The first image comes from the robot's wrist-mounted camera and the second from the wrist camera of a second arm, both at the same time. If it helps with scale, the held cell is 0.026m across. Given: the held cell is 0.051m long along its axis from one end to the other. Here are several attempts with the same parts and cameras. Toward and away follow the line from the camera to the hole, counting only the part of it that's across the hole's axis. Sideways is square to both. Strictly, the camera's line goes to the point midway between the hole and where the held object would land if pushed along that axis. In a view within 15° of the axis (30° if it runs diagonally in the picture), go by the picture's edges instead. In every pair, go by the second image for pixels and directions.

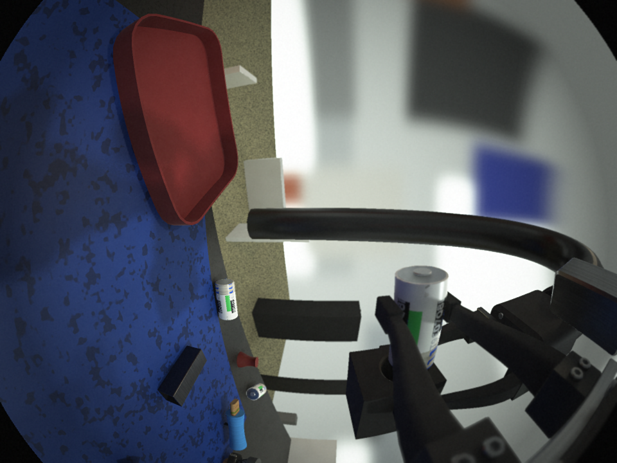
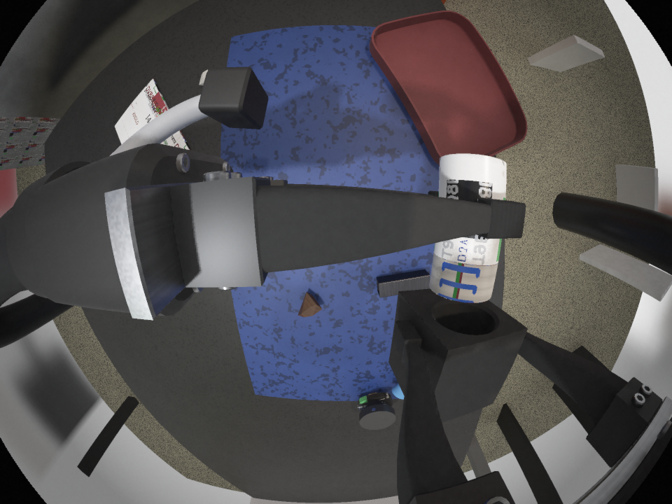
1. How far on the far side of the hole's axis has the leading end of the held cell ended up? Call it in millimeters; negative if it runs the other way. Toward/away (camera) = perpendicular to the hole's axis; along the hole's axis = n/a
-3.5
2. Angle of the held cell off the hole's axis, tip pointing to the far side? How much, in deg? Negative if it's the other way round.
-3

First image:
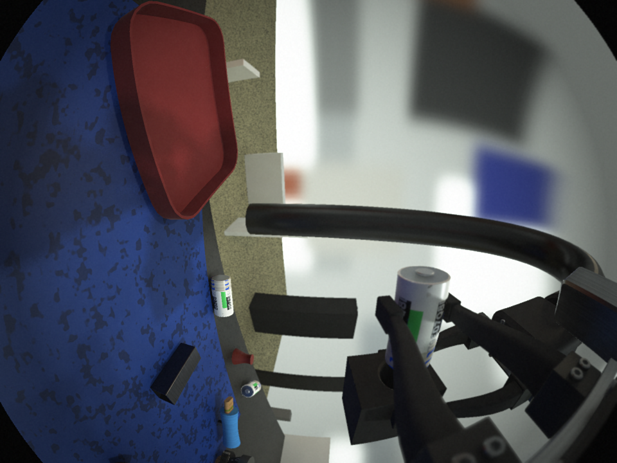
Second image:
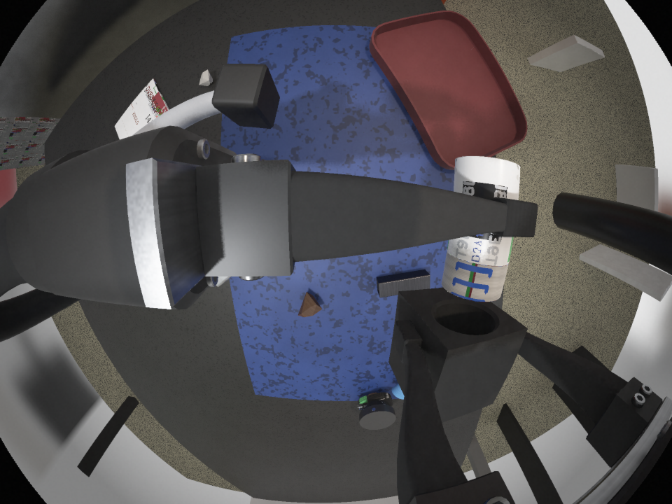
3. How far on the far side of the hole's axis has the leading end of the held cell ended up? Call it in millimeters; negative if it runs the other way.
0.2
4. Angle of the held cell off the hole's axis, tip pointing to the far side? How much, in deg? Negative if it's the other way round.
-1

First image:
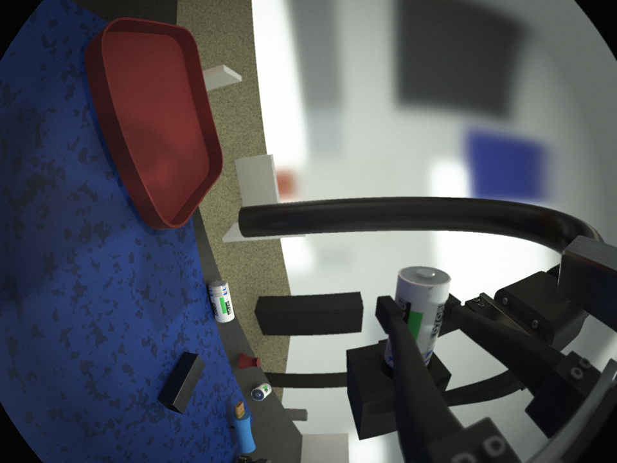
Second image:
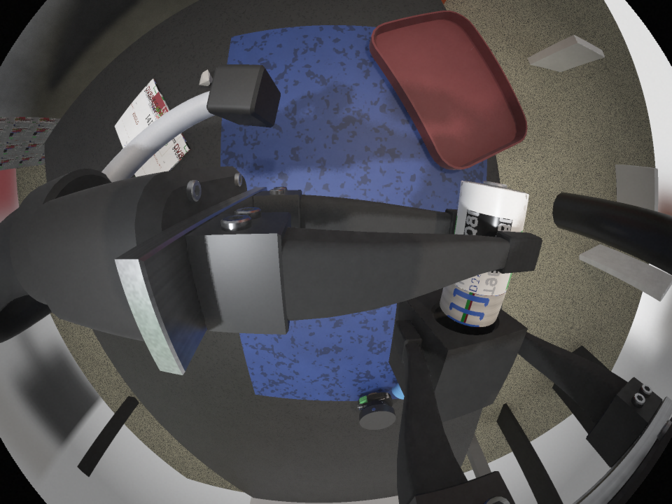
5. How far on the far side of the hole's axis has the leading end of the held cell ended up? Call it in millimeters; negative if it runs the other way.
-0.4
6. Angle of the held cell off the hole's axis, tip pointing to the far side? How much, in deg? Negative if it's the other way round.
4
